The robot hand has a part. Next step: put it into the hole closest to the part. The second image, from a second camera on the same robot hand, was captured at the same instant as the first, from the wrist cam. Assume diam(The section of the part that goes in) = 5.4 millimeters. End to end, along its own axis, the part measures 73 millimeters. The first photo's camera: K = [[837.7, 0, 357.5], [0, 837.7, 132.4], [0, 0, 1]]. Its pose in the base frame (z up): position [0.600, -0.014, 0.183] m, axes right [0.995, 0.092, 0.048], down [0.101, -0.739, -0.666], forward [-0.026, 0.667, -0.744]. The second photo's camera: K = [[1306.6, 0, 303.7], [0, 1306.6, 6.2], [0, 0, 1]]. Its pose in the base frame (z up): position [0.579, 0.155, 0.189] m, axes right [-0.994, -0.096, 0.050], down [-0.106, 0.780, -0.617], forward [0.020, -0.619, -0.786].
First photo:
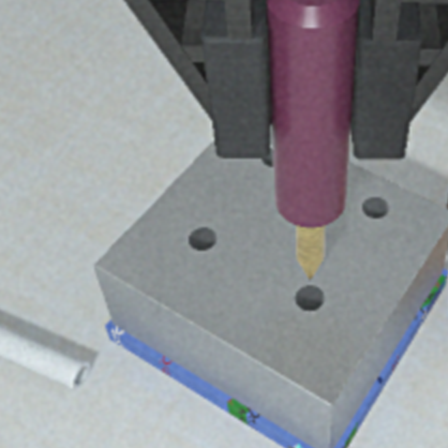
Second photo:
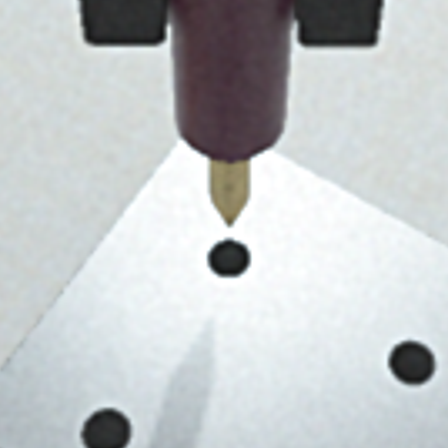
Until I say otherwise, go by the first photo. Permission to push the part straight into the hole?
Yes. It's lined up and straight, so slide it straight in.
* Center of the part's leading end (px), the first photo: x=310, y=277
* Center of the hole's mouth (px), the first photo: x=309, y=298
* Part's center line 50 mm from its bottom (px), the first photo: x=311, y=103
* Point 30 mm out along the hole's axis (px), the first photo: x=310, y=211
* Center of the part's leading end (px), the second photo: x=229, y=226
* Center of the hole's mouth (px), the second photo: x=229, y=258
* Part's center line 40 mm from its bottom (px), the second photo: x=231, y=39
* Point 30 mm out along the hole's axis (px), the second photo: x=230, y=136
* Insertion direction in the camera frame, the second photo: [-0.05, 0.62, 0.79]
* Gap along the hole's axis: 8.2 mm
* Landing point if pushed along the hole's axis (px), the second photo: x=229, y=256
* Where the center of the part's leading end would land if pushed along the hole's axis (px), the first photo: x=309, y=299
